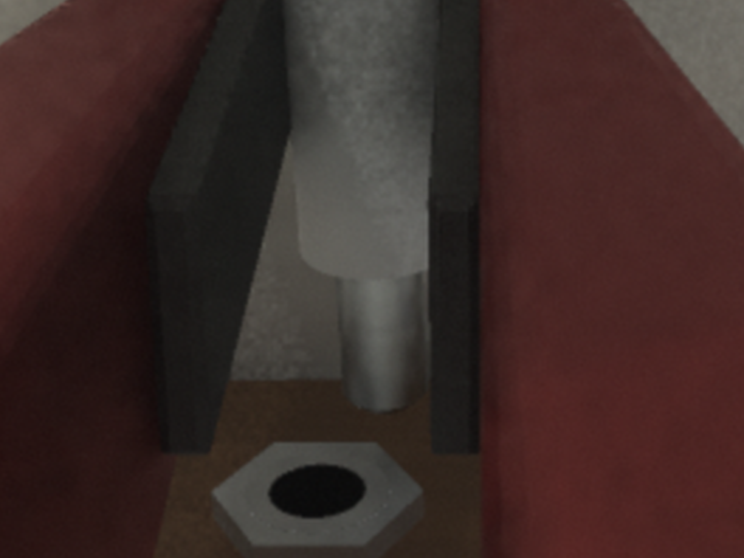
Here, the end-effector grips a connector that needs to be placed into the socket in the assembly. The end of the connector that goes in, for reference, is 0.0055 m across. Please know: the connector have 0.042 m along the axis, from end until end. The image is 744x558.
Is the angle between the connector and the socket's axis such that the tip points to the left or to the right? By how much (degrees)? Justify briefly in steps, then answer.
Tip at [386, 398]
20 mm back along its center line: [369, 109]
If it were straight, that would be at [378, 106]
The difference has a component of 9.0 px to the left
At about 16.47 px/mm, that's 9.0 / 16.47 = 0.5 mm
Its tail end leans asin(0.5 / 20) = 1° that way, so its tip points to the right
=> 1° right
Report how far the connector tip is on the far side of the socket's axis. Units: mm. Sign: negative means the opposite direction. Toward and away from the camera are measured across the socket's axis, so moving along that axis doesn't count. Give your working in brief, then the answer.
Tip at [386, 398], socket at [317, 491]
Gap along the axis ≈ 2.6 mm
Pushed straight in, it lands at [387, 434]
Its miss has a component of 53.1 px further from the camera
Scale that way ≈ 8.6 px/mm
Offset = 53.1 / 8.6 = 6.2 mm
=> 6.2
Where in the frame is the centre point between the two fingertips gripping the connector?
[369, 17]
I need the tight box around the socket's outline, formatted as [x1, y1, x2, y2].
[268, 464, 366, 519]
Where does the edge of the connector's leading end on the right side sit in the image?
[416, 396]
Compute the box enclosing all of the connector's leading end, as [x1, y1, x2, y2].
[356, 382, 415, 414]
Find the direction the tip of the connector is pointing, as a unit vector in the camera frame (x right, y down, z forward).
[0.04, 0.95, 0.32]
